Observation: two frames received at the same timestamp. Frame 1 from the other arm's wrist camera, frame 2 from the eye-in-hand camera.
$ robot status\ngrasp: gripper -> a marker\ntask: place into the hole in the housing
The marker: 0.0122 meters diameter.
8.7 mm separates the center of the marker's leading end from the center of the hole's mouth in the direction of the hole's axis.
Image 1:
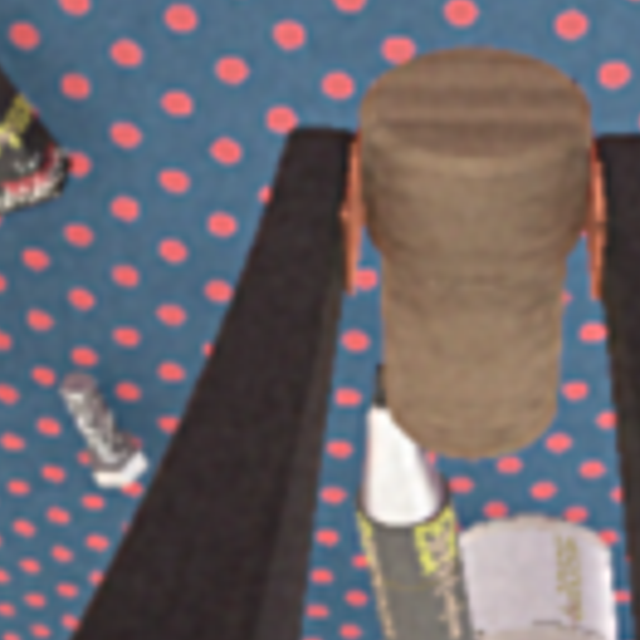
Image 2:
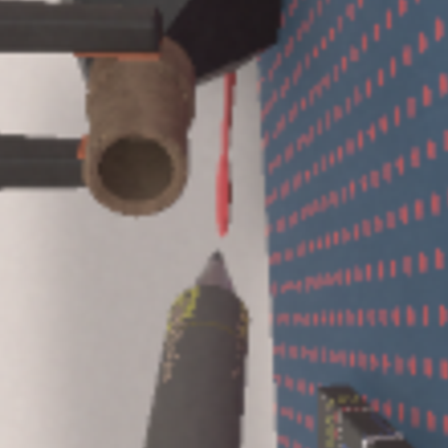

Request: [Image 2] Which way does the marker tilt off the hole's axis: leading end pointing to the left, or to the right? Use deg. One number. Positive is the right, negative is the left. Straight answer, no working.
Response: +5
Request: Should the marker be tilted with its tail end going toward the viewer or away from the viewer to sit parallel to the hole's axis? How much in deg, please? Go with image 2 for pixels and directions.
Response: 6° away
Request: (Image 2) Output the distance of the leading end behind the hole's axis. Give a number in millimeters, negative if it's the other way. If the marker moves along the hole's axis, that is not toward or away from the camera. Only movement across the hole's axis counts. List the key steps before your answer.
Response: Image 2: leading end at [217, 253], hole at [135, 173]
Image 1: leading end at [380, 367], hole at [471, 400]
Let g be the gap along the axis, d the offset away from image 2's camera, and s the offset to the right in image 2
s ≈ 13.9 mm
In image 2 it looks 12.6 mm out along the axis: 0.5 g + 0.86 d - 0.06 s = 12.6
In image 1 it looks -3.7 mm out along the axis: 0.71 g - 0.71 s = -3.7
Solving: g = 8.7 mm, d = 10.6 mm
So: +10.6
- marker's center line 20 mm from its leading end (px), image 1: [401, 487]
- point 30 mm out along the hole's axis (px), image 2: [128, 274]
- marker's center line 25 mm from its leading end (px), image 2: [207, 331]
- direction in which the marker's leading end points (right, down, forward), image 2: [0.09, -0.32, 0.94]
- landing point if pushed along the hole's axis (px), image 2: [216, 226]
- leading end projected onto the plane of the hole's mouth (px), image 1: [378, 313]
